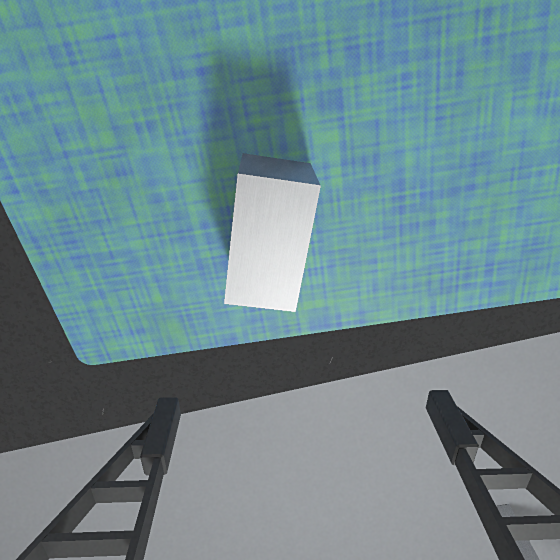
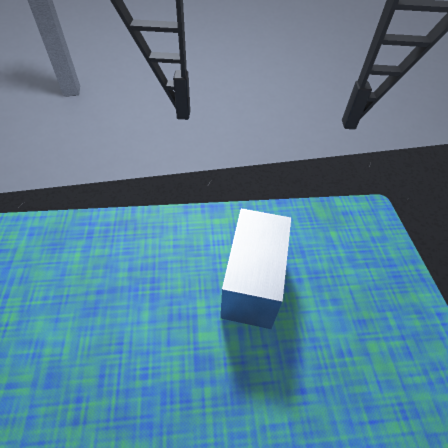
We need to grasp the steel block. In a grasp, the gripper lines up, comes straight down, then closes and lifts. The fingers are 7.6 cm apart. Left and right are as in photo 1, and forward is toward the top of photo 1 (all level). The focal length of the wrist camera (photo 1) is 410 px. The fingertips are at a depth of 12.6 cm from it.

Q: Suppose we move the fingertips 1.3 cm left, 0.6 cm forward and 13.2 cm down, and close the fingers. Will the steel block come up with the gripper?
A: Yes.

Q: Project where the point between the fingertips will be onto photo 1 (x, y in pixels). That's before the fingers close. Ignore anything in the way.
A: (262, 228)
